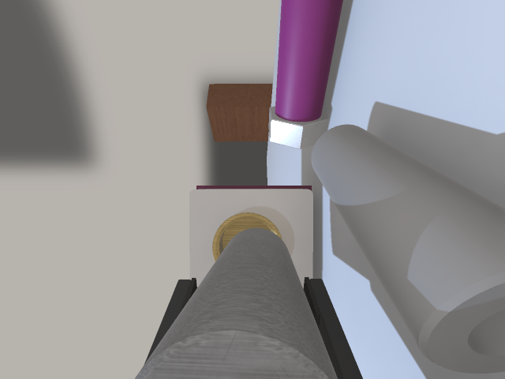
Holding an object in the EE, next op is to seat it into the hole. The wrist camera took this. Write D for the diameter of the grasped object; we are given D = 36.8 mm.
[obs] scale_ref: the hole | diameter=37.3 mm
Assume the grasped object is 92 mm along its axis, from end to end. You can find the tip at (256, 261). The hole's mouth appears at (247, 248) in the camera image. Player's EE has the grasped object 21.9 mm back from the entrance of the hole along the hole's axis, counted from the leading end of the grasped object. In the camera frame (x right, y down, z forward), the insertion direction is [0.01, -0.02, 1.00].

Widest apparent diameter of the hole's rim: 58 px
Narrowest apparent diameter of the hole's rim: 57 px
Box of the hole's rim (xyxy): [219, 219, 276, 276]
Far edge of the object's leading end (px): (255, 295)
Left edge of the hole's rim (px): (218, 247)
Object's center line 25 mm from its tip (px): (254, 279)
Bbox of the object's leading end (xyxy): [223, 228, 290, 294]
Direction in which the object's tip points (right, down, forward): [0.06, 0.00, 1.00]
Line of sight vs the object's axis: 17 degrees
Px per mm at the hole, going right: 1.6
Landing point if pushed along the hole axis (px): (256, 250)
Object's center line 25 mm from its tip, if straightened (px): (257, 280)
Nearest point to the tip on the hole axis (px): (246, 259)
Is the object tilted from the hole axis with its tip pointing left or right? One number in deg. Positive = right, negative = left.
3
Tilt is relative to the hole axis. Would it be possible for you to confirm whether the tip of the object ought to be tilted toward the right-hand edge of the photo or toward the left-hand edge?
It ought to be tilted toward the left-hand edge.
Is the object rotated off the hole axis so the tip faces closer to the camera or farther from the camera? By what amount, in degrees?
1 degree farther
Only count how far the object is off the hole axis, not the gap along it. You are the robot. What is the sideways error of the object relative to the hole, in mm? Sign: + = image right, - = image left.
+5 mm
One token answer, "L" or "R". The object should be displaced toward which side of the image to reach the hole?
L
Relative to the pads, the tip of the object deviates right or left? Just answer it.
Right
